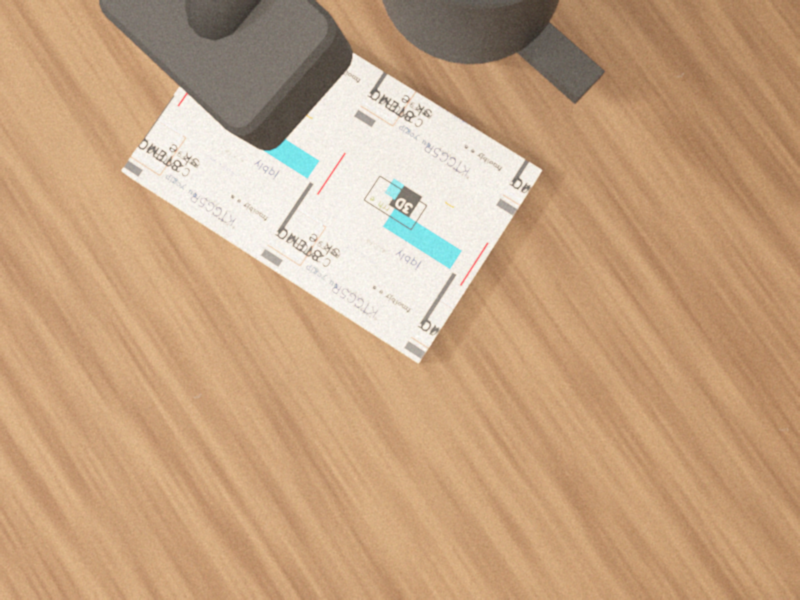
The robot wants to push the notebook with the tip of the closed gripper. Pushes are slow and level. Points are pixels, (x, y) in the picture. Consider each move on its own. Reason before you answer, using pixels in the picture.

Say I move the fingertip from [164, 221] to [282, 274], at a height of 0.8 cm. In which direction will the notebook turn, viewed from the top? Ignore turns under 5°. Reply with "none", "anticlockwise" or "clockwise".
Center of mass: [332, 174]
Looking along the push, its line passes 4.9 cm right of the center of mass.
The fingertip meets that side 81° from head-on, so it slides along it, and the force ends up near the center of mass.
Answer: none

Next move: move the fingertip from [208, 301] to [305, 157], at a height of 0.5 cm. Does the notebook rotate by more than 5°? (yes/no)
Center of mass: [332, 174]
Looking along the push, its line passes 1.5 cm left of the center of mass.
Pushing on the left turns it clockwise.
Answer: yes

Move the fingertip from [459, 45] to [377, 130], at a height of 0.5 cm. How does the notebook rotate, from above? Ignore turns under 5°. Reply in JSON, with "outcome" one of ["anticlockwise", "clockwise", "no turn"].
Center of mass: [332, 174]
The line of the push goes through the center of mass.
That leaves almost no lever to turn it.
Answer: {"outcome": "no turn"}

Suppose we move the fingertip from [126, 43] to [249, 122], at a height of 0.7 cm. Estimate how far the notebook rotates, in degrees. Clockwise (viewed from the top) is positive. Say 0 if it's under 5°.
Center of mass: [332, 174]
The line of the push goes through the center of mass.
That leaves almost no lever to turn it.
Answer: 0

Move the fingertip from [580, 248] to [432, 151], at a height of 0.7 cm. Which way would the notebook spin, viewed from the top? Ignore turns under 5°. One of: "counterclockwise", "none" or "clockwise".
Center of mass: [332, 174]
Looking along the push, its line passes 3.3 cm right of the center of mass.
Pushing on the right turns it counterclockwise.
Answer: counterclockwise

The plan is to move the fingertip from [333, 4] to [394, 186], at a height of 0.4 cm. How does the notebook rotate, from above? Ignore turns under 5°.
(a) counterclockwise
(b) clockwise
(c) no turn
Center of mass: [332, 174]
Looking along the push, its line passes 2.4 cm left of the center of mass.
Pushing on the left turns it clockwise.
Answer: b

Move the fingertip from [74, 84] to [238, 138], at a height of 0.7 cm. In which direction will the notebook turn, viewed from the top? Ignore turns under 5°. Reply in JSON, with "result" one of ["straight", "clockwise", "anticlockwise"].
Center of mass: [332, 174]
Looking along the push, its line passes 0.2 cm left of the center of mass.
That leaves almost no lever to turn it.
Answer: {"result": "straight"}
